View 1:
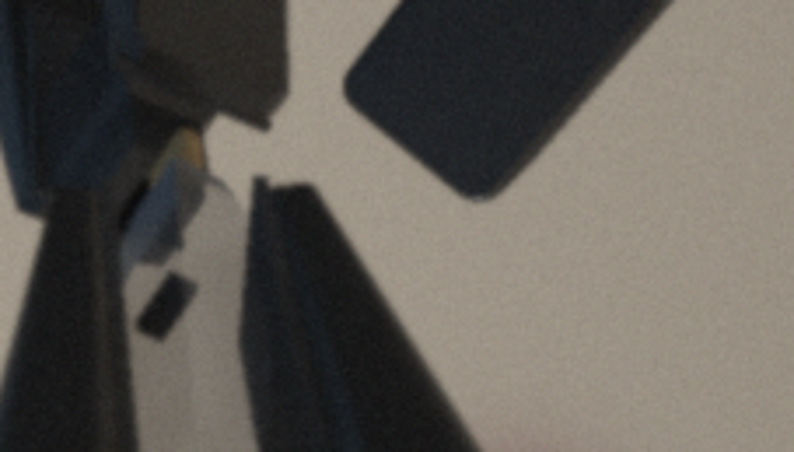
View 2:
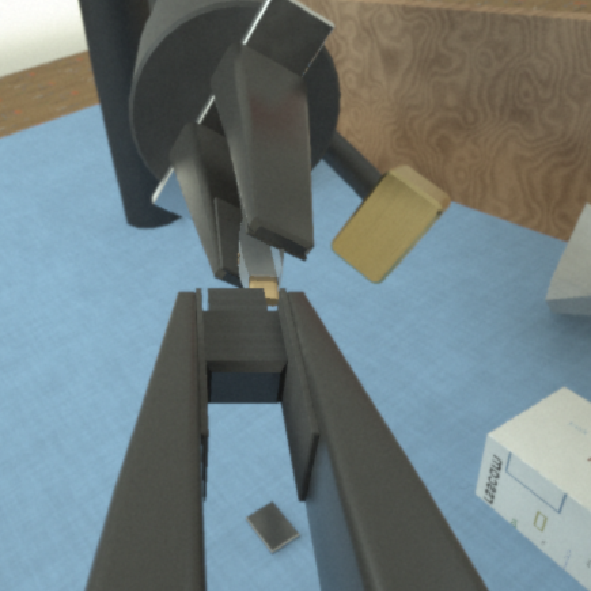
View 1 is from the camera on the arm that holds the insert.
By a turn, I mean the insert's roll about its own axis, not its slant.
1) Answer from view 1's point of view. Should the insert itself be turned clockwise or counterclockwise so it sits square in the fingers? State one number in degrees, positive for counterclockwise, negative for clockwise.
29
